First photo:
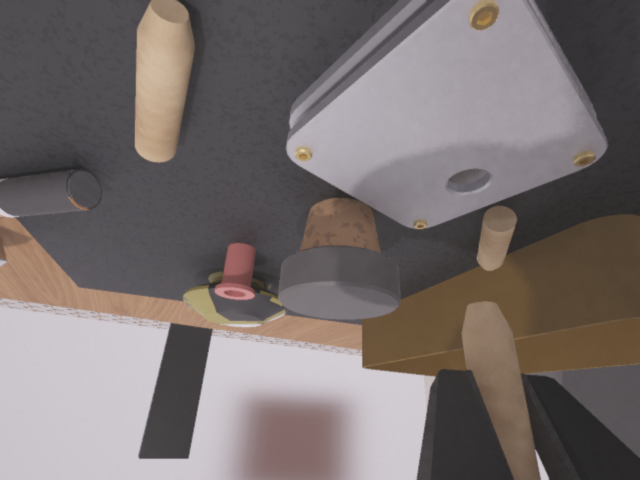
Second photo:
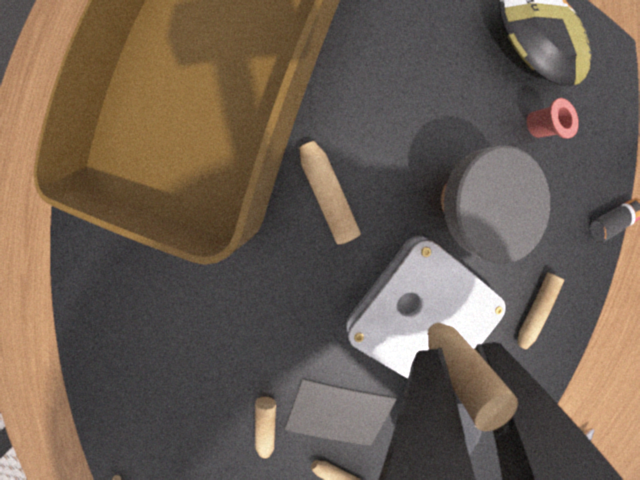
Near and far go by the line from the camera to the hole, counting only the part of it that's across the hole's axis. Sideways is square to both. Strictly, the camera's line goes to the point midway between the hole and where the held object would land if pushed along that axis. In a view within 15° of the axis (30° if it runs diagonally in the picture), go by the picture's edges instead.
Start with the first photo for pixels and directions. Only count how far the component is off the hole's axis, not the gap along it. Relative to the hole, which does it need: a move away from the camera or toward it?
toward
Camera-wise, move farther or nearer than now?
Nearer
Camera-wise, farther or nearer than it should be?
Farther
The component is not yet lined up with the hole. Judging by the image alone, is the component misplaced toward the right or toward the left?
Toward the left
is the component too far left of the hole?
yes
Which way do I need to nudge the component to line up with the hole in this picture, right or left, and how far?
Right, 1.7 mm
